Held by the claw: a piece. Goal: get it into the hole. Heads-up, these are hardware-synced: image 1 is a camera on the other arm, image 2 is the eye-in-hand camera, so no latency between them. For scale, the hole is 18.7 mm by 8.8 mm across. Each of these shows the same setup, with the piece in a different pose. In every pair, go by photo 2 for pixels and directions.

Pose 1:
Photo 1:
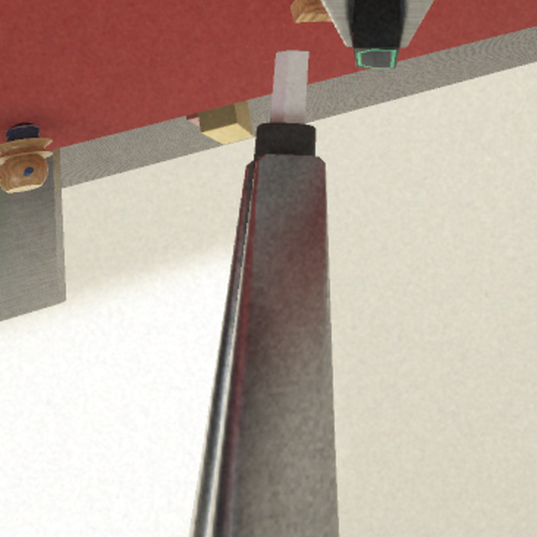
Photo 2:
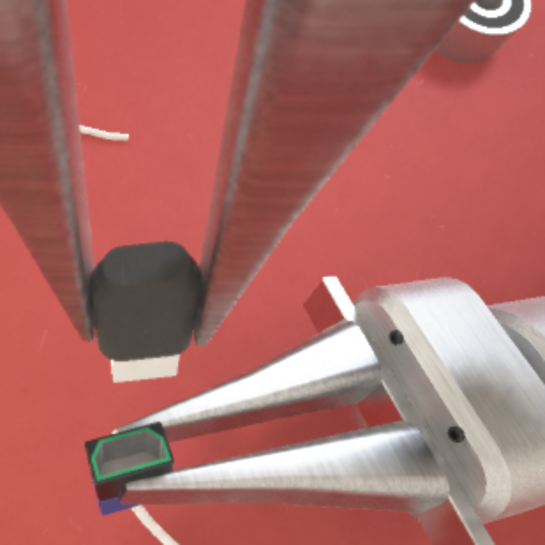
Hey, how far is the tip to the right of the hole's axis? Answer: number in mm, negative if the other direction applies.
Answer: +4
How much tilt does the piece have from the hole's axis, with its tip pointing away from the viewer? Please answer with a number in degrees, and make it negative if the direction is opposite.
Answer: 0.0
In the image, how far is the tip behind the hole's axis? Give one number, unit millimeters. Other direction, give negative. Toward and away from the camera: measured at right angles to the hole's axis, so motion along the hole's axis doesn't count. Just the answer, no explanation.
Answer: +24
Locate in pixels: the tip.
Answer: (143, 366)
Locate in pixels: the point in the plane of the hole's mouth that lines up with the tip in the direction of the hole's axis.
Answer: (142, 371)
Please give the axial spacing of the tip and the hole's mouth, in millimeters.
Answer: 3 mm

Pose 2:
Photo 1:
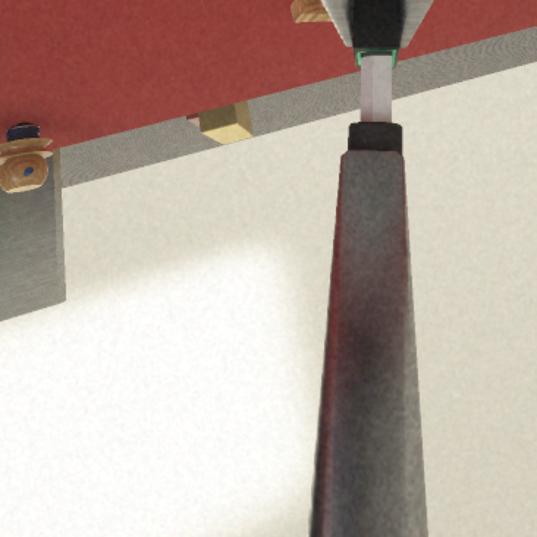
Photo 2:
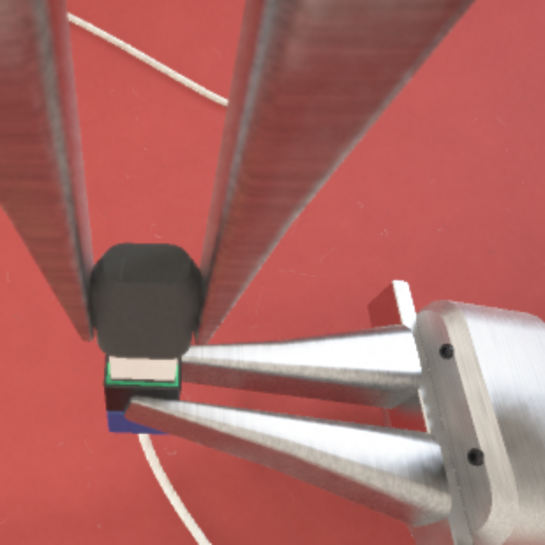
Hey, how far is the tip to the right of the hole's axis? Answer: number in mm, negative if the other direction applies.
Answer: 0
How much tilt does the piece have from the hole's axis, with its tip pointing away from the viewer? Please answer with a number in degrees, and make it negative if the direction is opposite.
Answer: 0.0
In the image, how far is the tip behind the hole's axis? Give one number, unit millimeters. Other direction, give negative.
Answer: 0
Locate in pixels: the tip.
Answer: (143, 366)
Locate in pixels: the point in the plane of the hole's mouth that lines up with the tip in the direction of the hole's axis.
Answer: (142, 368)
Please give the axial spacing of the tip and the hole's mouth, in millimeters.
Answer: 1 mm
